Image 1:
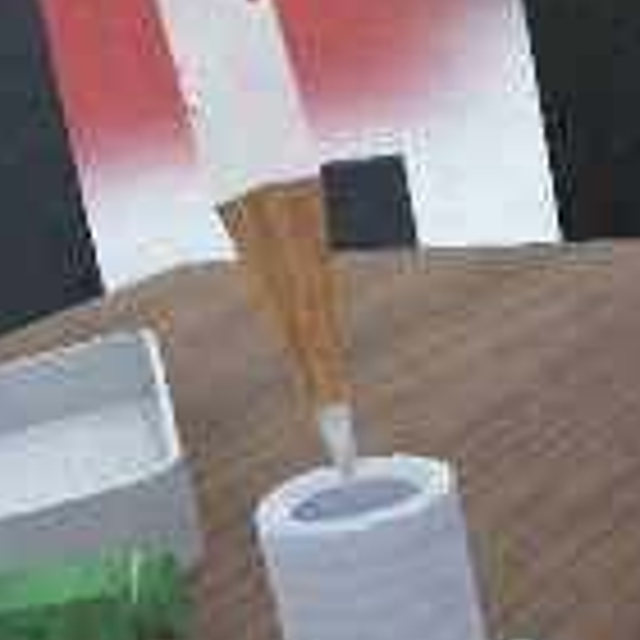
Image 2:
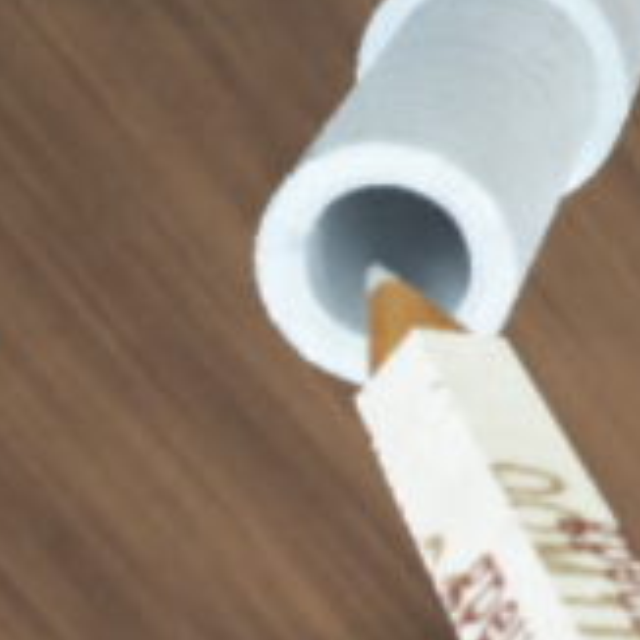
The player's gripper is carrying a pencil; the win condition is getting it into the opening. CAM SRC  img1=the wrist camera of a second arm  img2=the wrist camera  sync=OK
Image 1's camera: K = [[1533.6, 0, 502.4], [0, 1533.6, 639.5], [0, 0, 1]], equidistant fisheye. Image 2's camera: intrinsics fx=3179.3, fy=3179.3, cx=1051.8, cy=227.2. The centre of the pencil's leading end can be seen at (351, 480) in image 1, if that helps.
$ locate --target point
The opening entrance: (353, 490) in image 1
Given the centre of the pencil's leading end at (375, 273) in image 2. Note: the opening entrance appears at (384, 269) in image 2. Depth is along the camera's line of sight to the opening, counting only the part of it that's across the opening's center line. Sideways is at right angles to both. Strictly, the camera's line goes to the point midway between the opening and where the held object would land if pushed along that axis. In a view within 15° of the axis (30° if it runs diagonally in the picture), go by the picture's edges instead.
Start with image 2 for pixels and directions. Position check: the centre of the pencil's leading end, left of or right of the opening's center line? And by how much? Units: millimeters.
0 mm
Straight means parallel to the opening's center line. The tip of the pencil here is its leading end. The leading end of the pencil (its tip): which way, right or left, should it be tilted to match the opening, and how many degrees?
Right, 17°
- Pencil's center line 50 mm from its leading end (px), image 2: (539, 586)
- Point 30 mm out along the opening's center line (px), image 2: (280, 447)
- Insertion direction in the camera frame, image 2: [-0.01, -0.32, 0.95]
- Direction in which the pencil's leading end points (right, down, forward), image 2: [-0.35, -0.30, 0.89]
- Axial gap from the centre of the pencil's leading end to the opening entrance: 1 mm
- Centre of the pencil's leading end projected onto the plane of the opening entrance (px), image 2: (378, 268)
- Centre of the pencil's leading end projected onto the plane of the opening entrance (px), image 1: (354, 491)
